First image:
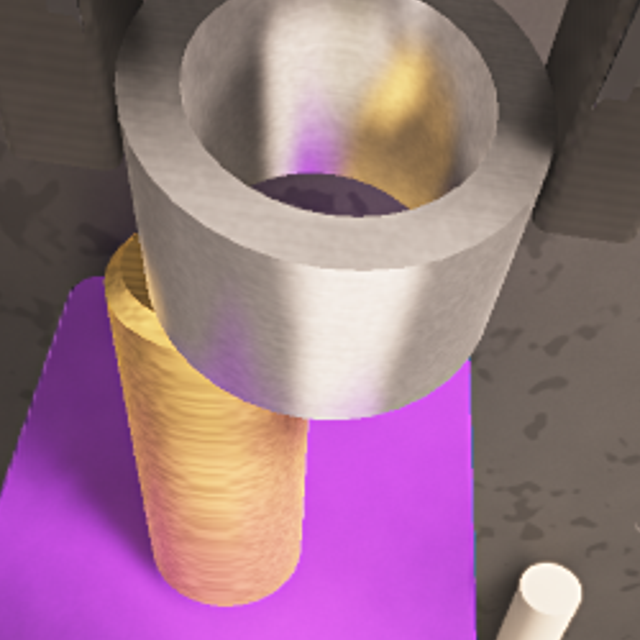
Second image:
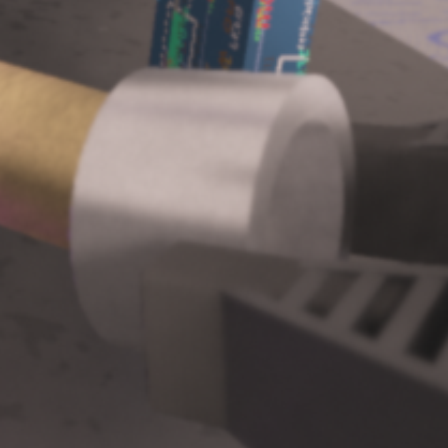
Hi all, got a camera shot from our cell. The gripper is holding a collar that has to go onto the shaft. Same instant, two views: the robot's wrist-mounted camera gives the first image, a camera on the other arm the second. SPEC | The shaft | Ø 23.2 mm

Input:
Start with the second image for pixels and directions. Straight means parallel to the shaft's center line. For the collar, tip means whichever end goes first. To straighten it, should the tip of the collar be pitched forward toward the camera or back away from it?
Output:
The tip should be pitched forward toward the camera.

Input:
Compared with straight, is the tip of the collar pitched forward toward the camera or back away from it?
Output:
The tip is pitched back away from the camera.

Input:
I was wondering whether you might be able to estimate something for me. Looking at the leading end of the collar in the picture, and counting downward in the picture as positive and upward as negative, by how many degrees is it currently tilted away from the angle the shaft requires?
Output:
+10.0°

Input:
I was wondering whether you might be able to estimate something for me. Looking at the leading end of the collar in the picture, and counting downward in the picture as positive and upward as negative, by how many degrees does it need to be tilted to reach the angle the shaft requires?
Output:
-10.0°

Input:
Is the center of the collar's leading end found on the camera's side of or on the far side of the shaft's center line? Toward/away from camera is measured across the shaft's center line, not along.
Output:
camera's side

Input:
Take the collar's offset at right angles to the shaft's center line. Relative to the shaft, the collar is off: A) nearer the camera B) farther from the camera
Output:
A
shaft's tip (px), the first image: (210, 265)
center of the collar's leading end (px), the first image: (322, 270)
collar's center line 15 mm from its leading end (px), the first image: (334, 154)
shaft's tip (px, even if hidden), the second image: (154, 192)
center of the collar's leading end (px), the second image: (144, 207)
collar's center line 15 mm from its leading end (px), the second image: (253, 220)
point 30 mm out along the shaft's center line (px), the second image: (364, 261)
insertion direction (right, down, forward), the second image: [-0.87, -0.27, 0.42]
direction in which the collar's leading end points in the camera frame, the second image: [-0.85, -0.08, 0.53]
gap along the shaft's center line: 4.0 mm
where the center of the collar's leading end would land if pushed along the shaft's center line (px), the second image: (117, 198)
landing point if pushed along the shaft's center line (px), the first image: (320, 301)
